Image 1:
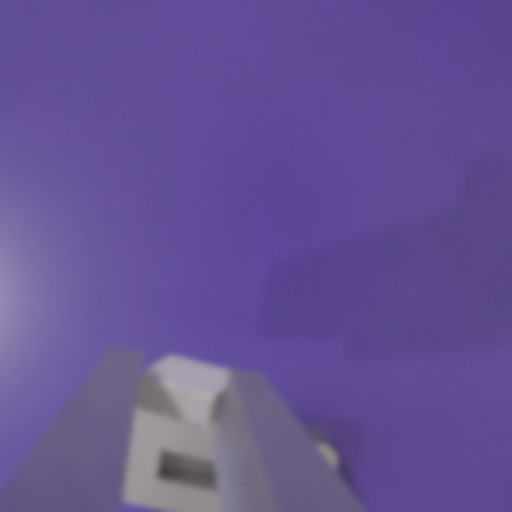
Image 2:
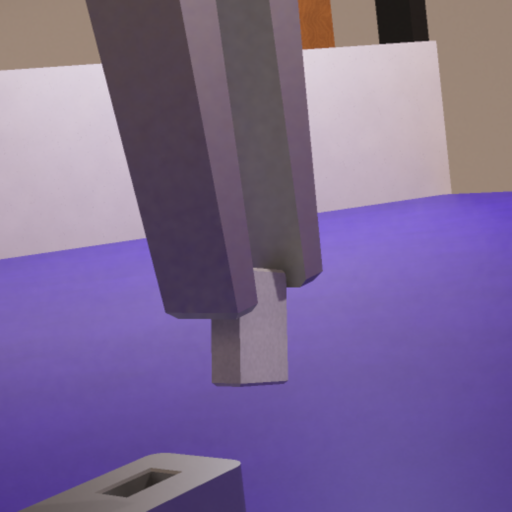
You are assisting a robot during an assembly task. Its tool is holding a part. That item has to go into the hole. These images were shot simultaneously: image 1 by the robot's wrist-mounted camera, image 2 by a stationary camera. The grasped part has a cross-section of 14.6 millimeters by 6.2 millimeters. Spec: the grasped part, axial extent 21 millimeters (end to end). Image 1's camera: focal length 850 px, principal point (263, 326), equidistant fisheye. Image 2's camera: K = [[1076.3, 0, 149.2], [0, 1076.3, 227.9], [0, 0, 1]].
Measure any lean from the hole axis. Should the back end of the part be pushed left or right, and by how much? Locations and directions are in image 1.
Right, 11°
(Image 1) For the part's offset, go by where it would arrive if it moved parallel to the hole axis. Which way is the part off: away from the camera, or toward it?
toward
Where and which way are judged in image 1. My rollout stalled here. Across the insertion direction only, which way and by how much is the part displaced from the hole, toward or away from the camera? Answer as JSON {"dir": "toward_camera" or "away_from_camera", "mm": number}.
{"dir": "toward_camera", "mm": 27.8}
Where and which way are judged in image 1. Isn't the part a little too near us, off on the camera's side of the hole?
Yes
